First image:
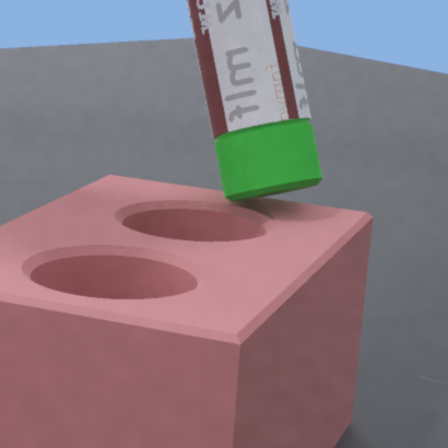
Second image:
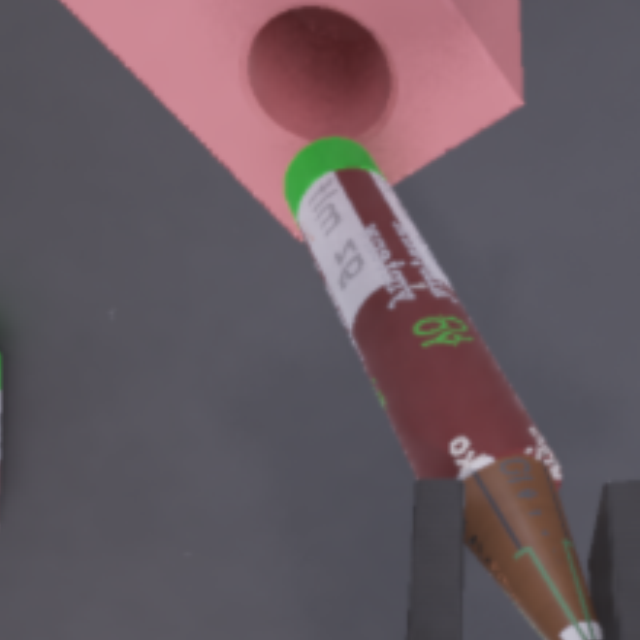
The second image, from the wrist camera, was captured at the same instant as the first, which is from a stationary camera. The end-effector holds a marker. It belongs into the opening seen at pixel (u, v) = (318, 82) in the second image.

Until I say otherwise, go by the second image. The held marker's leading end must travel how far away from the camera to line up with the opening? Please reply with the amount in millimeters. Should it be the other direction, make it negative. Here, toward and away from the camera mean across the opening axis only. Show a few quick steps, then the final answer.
The second image: leading end at [329, 180], opening at [318, 82]
The first image: leading end at [274, 193], opening at [194, 219]
Let g be the gap along the axis, d the offset away from the second image's camera, and s the offset to the right in the second image
s ≈ 4.9 mm
In the second image it looks 15.8 mm out along the axis: 0.5 g + 0.87 d - 0.02 s = 15.8
In the first image it looks 5.6 mm out along the axis: 0.97 g + 0.09 d + 0.24 s = 5.6
Solving: g = 3.0 mm, d = 16.5 mm
Answer: -16.5
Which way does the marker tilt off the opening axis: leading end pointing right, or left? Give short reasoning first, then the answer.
Leading end at [329, 180]
50 mm back along its center line: [418, 346]
If it were straight, that would be at [296, 372]
The difference has a component of 113.6 px right
At about 6.59 px/mm, that's 113.6 / 6.59 = 17.2 mm
Its back end leans asin(17.2 / 50) = 20° that way, so its leading end points left
Answer: Left
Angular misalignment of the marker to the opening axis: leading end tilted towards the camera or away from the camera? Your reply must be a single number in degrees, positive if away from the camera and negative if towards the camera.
9
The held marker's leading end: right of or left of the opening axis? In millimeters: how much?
Right, 4.9 mm
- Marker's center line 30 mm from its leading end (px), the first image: [242, 27]
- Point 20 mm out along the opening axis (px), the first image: [202, 103]
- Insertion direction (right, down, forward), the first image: [-0.06, 0.96, 0.28]
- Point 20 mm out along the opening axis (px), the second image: [305, 147]
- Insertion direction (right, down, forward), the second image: [0.01, -0.78, 0.62]
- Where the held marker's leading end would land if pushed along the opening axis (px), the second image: [330, 170]
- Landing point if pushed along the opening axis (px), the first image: [273, 210]
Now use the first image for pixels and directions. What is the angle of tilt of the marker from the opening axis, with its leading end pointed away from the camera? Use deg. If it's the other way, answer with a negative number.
-16
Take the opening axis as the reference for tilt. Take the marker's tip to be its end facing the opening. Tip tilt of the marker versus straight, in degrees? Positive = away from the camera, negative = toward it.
-16°
